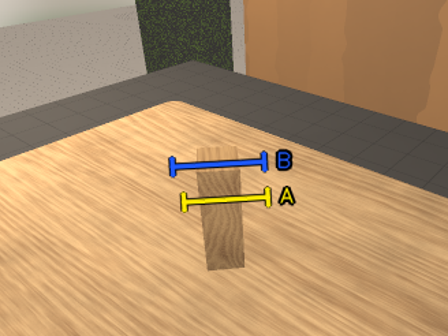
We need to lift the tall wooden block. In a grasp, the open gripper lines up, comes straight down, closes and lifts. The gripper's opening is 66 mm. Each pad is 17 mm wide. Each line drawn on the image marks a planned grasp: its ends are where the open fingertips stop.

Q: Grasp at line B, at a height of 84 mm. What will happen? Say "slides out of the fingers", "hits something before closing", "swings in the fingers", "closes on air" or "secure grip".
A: secure grip
